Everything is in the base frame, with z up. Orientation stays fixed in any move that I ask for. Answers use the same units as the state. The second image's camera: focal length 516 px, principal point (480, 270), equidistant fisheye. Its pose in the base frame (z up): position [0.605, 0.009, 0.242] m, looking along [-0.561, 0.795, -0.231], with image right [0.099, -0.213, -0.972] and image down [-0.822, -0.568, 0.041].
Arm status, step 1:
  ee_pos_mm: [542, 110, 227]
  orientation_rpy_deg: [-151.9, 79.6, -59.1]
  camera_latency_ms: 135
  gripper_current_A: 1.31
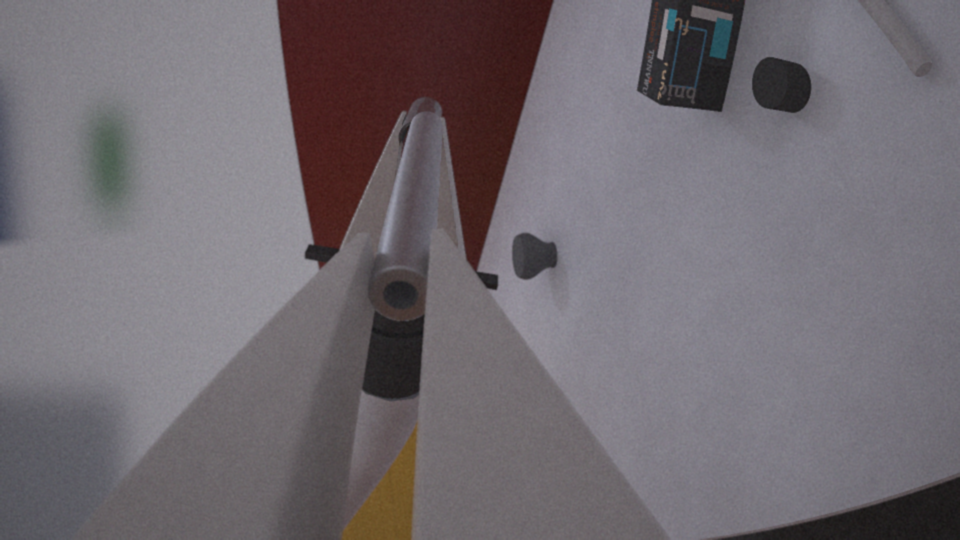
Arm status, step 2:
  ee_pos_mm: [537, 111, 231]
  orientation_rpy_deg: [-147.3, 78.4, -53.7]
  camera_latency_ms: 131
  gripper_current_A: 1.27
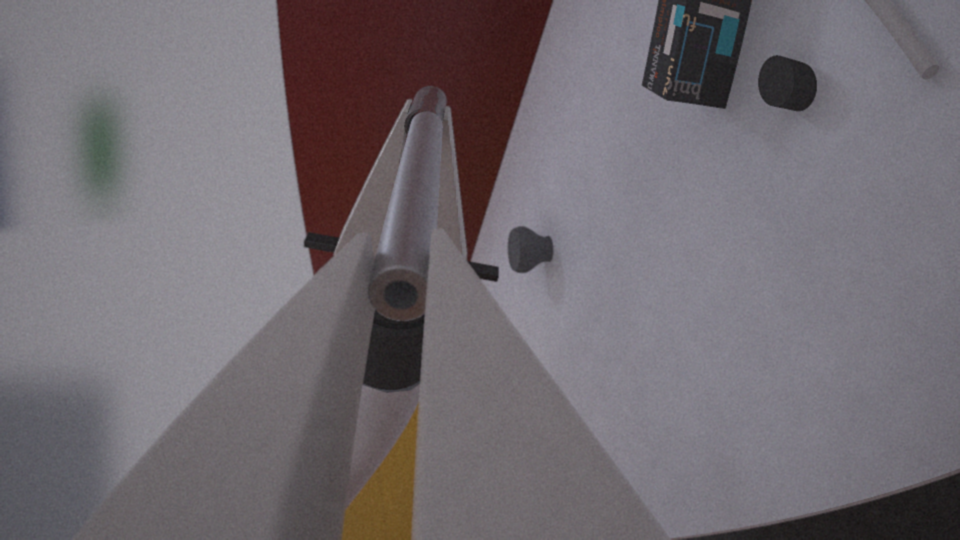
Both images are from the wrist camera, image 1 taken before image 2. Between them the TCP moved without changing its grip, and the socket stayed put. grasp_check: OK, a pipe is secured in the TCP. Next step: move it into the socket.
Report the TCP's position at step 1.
[542, 110, 227]
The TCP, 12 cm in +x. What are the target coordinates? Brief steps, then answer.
Now at [537, 111, 231]
Move by [120, 0, 0]
x: 537 + 120 = 657
y: 111 + 0 = 111
z: 231 + 0 = 231
Final answer: [657, 111, 231]
